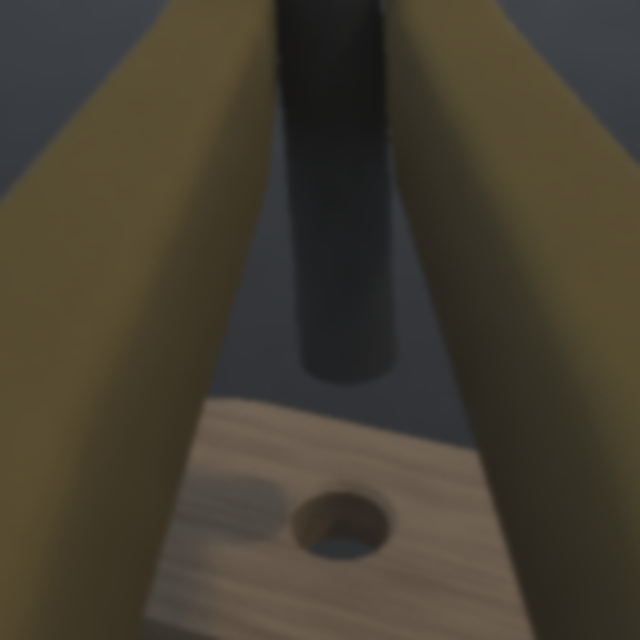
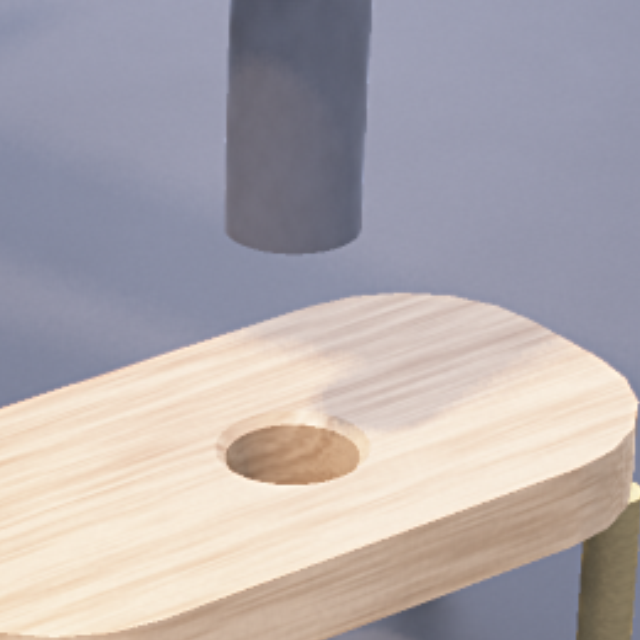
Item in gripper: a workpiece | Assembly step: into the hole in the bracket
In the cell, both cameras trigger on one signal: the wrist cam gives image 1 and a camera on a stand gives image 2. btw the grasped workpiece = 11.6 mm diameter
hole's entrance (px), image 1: (340, 518)
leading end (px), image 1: (348, 354)
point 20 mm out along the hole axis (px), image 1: (339, 370)
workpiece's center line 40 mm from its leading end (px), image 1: (329, 23)
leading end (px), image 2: (292, 227)
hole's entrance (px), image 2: (292, 447)
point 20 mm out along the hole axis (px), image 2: (294, 240)
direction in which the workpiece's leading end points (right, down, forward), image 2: [0.04, 0.85, 0.52]
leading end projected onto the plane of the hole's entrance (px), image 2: (290, 453)
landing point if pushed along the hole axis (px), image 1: (348, 516)
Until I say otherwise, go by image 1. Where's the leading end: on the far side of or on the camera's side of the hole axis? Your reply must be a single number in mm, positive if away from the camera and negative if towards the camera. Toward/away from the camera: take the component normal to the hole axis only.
0.5
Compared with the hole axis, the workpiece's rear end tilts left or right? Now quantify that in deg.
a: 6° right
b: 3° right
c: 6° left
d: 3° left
d
